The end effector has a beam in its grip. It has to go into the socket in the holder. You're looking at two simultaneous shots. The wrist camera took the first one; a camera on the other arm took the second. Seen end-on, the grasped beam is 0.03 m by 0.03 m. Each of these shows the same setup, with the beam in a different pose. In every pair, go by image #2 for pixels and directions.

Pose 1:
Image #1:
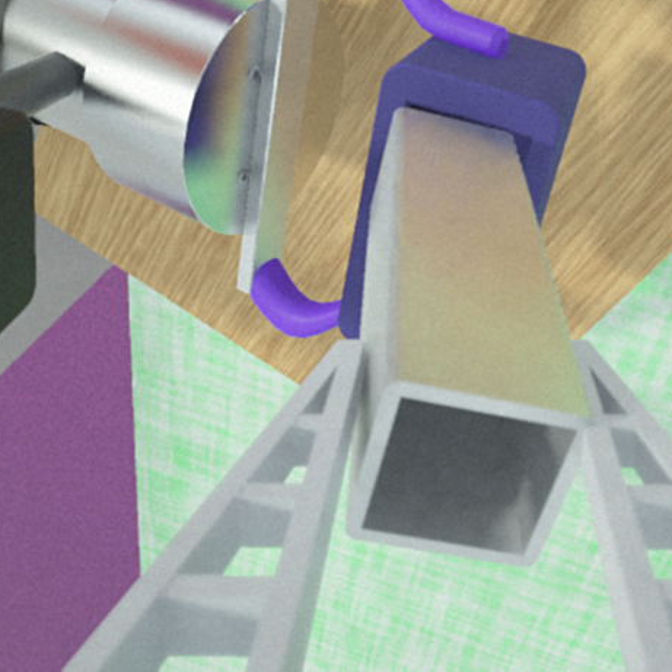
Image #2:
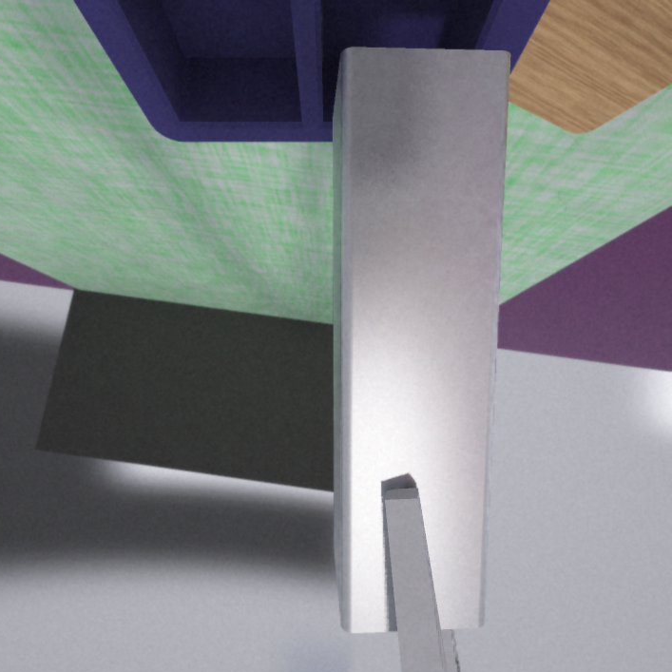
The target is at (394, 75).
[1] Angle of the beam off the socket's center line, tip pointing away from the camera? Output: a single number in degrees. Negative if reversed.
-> -16
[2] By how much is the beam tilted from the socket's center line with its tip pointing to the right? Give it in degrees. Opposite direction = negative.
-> 3
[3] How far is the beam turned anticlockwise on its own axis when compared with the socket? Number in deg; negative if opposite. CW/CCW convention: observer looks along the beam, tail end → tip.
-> -3

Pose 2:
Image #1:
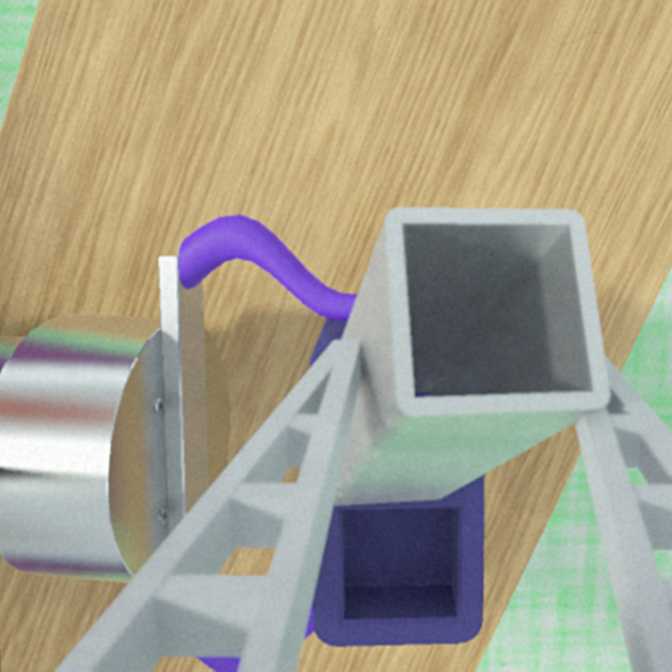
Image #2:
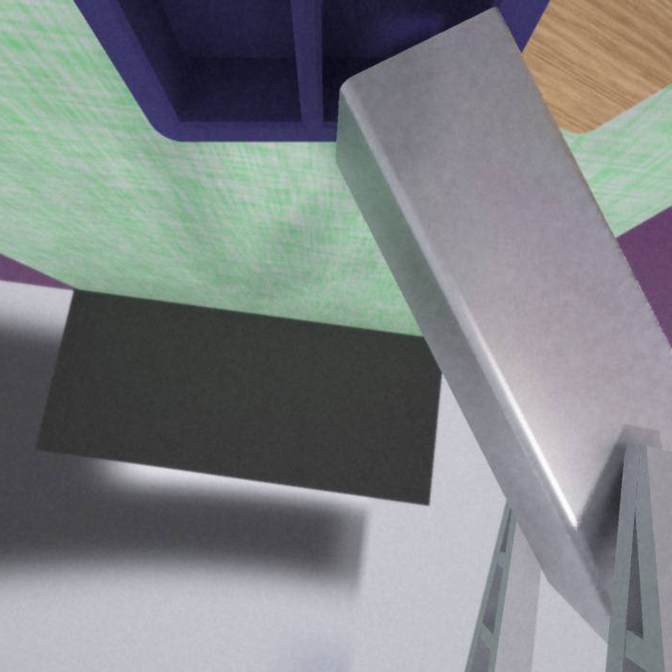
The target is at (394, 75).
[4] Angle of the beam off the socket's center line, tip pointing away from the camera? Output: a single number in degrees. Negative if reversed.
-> -15
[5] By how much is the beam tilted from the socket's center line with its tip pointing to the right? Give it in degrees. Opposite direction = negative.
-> -24
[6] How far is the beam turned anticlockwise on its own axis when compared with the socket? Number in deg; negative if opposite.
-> 1

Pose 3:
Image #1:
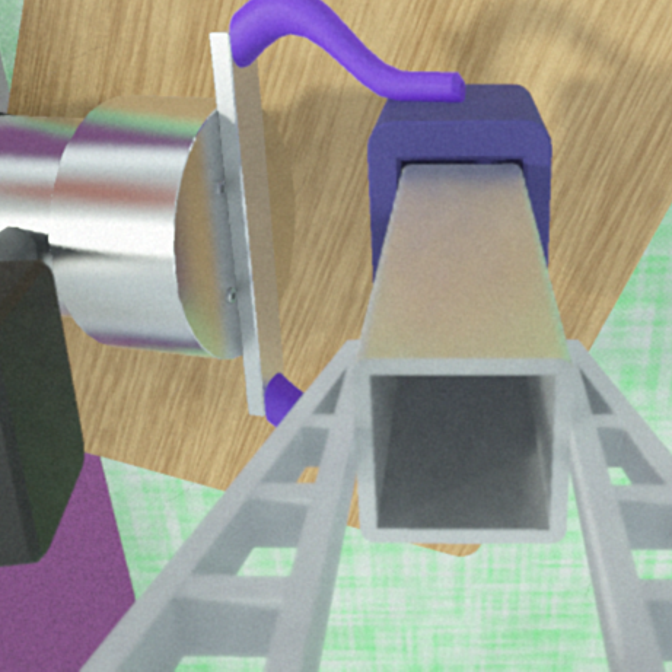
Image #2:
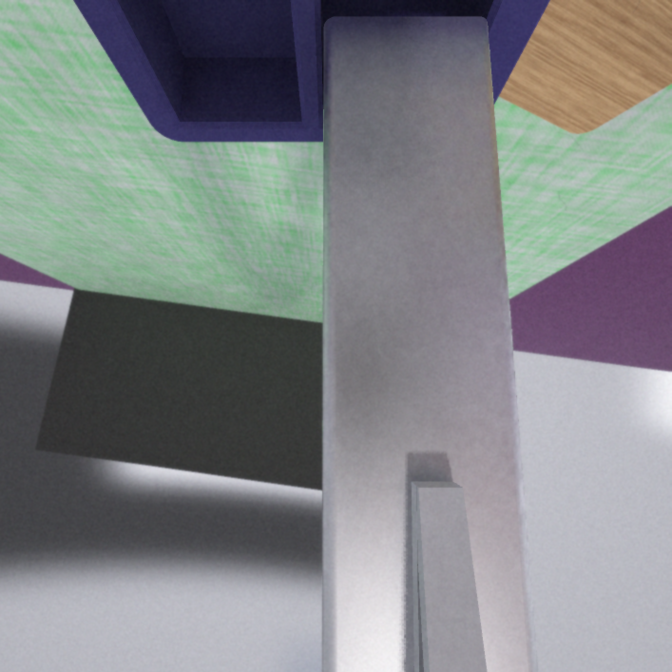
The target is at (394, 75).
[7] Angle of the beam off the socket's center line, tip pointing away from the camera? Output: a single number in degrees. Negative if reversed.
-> 0
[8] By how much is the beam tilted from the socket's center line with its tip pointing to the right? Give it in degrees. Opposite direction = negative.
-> 0
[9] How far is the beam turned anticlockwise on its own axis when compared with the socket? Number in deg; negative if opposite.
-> 0

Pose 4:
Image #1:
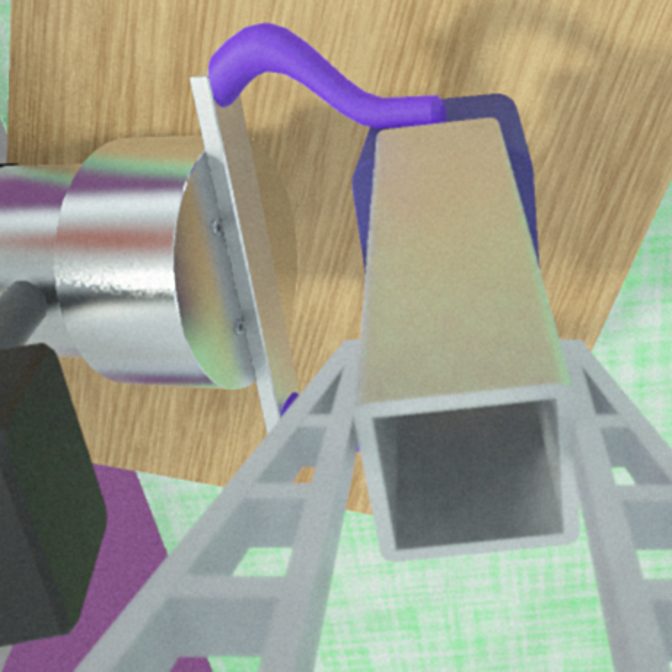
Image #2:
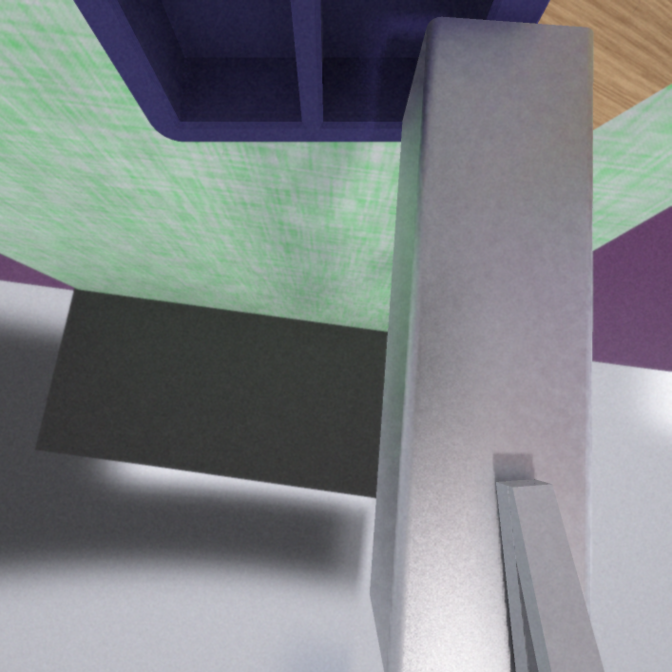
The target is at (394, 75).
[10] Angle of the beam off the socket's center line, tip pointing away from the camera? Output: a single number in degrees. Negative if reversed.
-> -1
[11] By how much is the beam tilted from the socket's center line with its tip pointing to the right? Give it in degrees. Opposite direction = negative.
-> 5
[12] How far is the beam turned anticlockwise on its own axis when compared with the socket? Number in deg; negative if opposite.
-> 0

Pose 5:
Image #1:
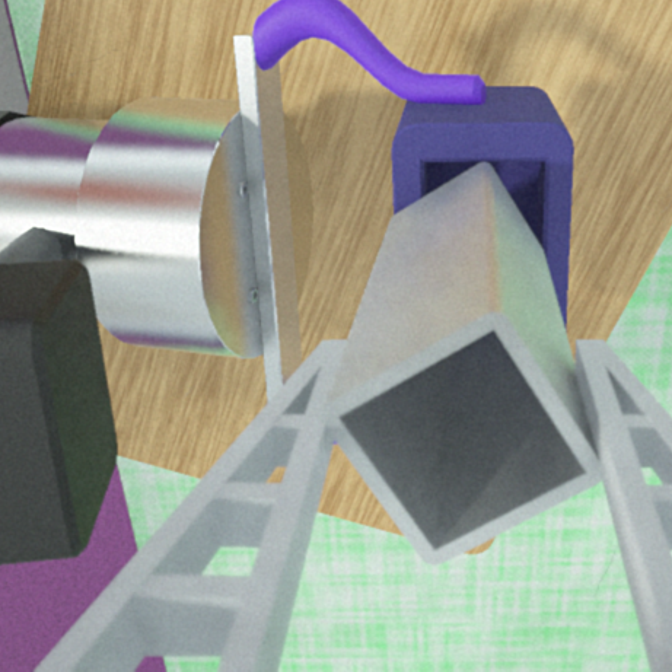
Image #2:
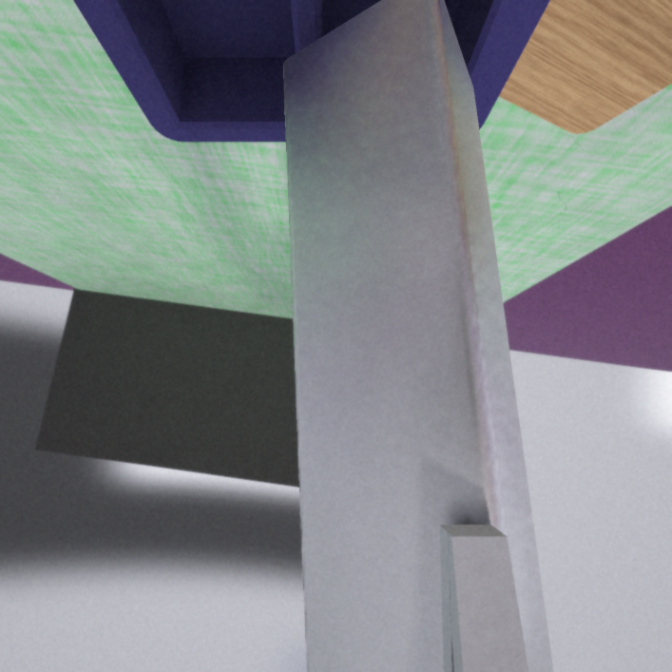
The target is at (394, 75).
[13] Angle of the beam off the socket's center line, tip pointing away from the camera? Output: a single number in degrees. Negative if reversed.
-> 0
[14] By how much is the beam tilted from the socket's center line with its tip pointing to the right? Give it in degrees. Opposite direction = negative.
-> -3
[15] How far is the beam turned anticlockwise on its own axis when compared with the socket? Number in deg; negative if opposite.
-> 31
